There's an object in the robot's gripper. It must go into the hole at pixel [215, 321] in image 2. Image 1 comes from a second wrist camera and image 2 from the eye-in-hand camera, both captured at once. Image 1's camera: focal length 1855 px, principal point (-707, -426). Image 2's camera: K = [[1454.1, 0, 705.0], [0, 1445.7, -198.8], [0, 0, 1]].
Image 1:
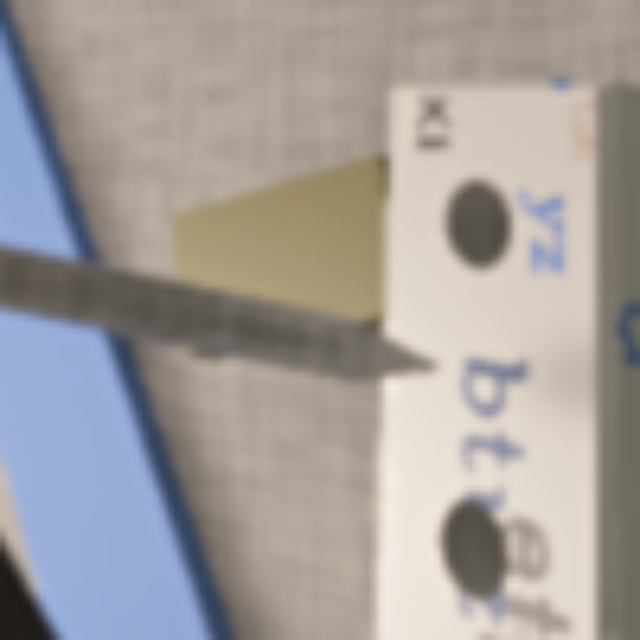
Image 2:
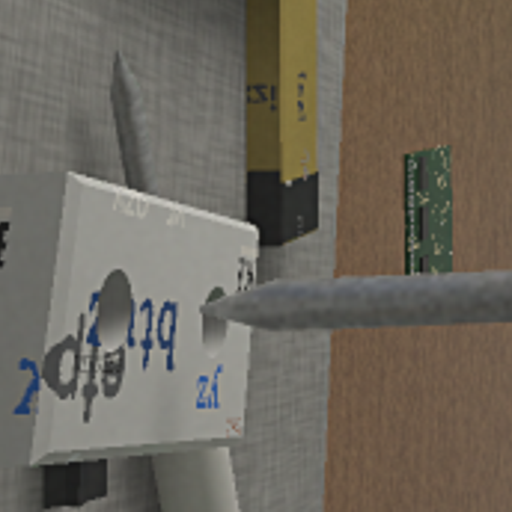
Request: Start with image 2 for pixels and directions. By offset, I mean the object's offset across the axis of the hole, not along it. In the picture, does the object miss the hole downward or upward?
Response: It misses upward in the picture.

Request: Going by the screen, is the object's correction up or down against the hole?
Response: The correction is down on the screen.

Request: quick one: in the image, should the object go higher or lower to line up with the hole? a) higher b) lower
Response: b

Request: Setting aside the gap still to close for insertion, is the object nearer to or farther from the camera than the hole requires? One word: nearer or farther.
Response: nearer

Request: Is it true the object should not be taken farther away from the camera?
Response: No
